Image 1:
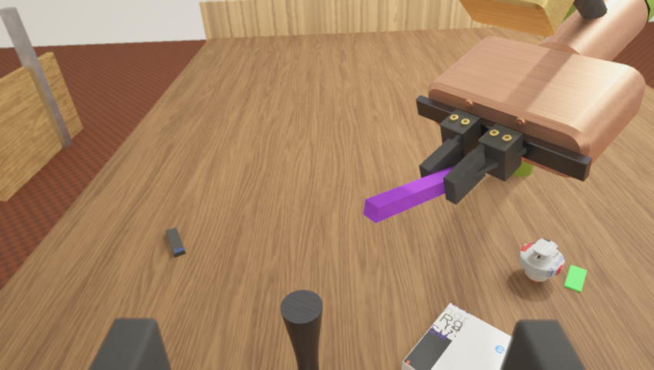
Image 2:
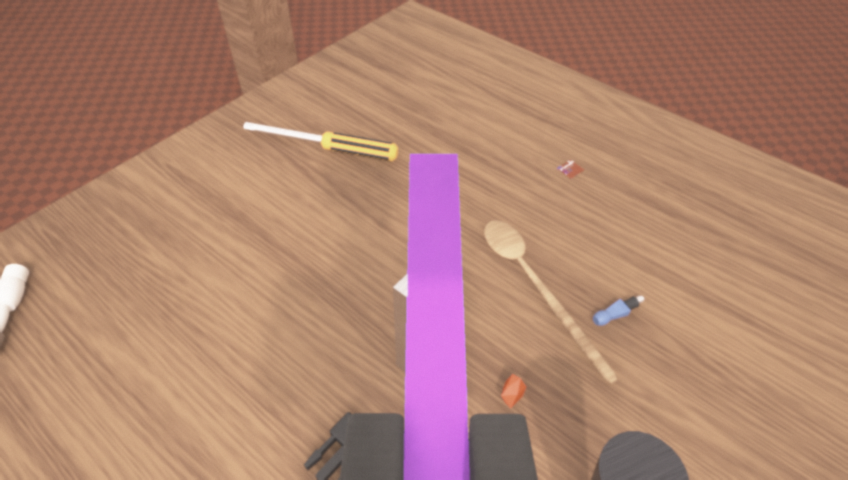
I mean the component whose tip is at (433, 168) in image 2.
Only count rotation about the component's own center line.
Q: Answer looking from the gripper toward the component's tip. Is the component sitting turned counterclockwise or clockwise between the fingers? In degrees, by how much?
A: counterclockwise, 0.9°
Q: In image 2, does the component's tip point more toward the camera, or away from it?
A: away
